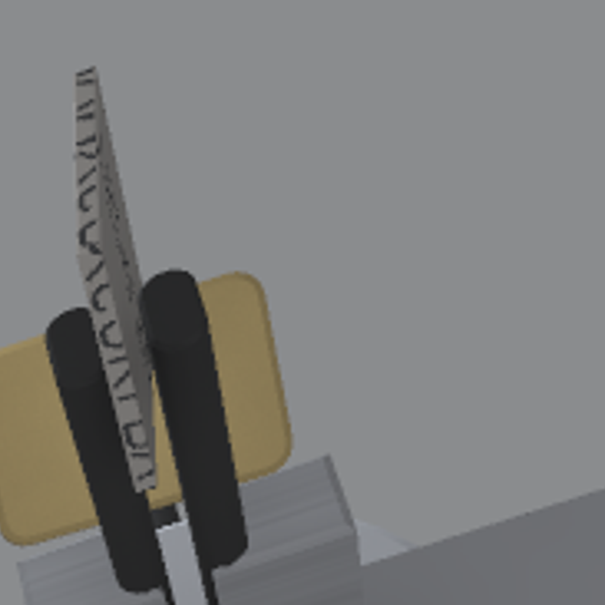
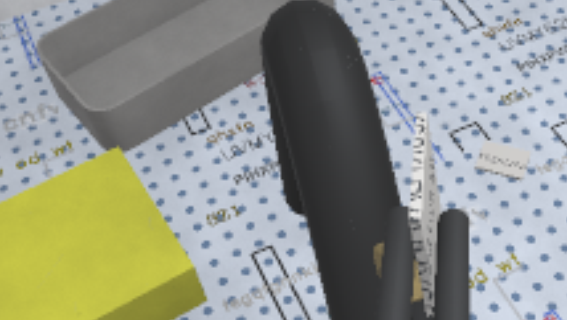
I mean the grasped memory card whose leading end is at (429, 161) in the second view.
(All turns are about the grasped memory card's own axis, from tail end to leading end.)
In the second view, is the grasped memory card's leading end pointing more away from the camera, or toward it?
Away
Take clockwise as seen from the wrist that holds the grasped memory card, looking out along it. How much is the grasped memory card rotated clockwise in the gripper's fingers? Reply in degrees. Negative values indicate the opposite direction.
-9
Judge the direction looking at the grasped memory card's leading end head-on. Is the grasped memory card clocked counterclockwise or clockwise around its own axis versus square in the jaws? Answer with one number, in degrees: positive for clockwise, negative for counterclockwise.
9
